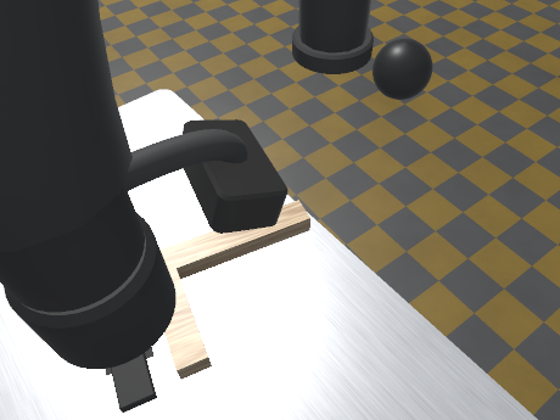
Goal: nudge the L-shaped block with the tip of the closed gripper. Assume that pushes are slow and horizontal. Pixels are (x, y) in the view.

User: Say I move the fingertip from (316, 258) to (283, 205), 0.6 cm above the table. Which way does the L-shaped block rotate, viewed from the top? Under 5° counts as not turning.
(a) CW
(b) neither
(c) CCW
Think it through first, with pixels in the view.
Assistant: In the view, it goes mostly up.
The center of mass is at (212, 268).
The push's line passes right of the center of mass.
Pushing up, right of the center of mass, turns it counterclockwise.
Answer: c
